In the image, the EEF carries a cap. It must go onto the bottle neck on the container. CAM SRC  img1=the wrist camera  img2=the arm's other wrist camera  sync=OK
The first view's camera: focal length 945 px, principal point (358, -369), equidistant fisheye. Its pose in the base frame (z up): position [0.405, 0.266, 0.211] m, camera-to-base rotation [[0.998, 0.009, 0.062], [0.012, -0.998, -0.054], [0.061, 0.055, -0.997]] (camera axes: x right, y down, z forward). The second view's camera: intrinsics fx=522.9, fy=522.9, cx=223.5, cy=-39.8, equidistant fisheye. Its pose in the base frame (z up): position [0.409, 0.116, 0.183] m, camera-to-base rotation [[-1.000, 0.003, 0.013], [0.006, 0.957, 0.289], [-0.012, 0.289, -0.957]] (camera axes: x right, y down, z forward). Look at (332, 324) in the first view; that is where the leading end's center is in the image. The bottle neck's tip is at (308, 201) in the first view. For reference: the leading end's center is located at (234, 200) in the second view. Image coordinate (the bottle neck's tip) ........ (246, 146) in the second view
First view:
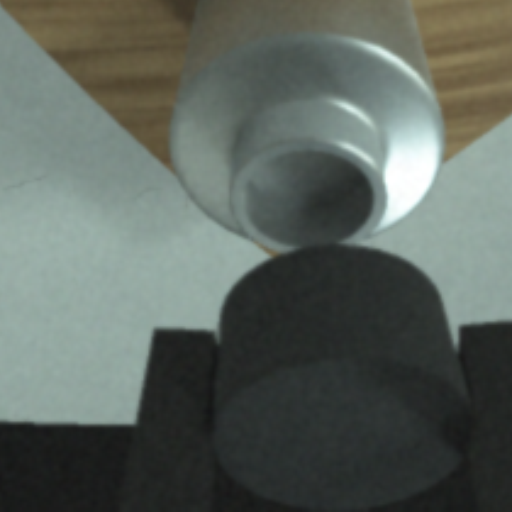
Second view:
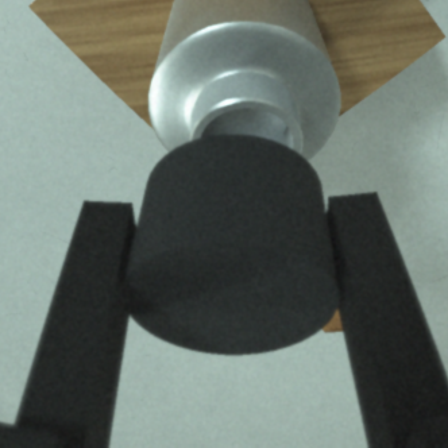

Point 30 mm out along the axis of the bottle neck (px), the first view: (313, 347)
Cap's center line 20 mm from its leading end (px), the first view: (344, 435)
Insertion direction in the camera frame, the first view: [-0.06, -0.05, 1.00]
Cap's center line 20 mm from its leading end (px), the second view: (230, 302)
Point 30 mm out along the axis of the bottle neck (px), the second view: (250, 261)
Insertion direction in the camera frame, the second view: [0.01, -0.29, 0.96]
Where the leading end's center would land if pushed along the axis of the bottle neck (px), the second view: (233, 126)
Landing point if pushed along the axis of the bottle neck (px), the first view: (326, 226)
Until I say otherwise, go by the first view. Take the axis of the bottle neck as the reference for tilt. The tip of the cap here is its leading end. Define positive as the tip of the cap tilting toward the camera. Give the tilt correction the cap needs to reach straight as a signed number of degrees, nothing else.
2
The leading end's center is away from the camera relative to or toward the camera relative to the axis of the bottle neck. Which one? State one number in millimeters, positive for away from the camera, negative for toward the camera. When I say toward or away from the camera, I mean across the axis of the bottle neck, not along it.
+5.0
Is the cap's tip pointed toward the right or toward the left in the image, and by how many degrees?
Toward the left, 2°
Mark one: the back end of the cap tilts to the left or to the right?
right
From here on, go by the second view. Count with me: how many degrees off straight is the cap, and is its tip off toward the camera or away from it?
2 degrees, toward the camera.
